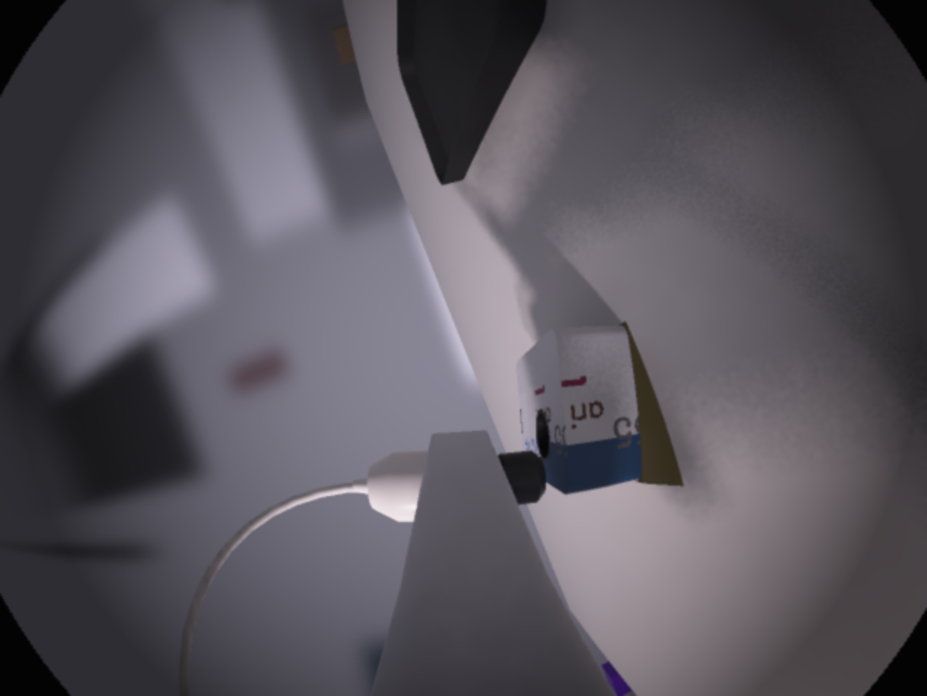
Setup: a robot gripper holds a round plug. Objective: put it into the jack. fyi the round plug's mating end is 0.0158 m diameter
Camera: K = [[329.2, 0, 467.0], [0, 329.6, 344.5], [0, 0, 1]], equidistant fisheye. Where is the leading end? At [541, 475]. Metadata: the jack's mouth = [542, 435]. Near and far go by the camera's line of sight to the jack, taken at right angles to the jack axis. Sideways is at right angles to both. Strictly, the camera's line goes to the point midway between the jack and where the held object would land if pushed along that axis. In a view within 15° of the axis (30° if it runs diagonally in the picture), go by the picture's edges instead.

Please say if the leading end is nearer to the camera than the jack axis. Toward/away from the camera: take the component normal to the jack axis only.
Yes
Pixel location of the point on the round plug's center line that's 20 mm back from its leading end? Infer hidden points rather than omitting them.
[473, 482]
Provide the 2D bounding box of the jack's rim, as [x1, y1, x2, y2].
[536, 413, 549, 458]
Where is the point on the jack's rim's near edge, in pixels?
[548, 433]
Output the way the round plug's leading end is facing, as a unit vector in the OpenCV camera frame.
[1.00, -0.06, 0.05]
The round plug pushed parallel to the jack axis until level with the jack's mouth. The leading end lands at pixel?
[561, 472]
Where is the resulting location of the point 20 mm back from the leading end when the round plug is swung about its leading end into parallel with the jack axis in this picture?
[473, 482]
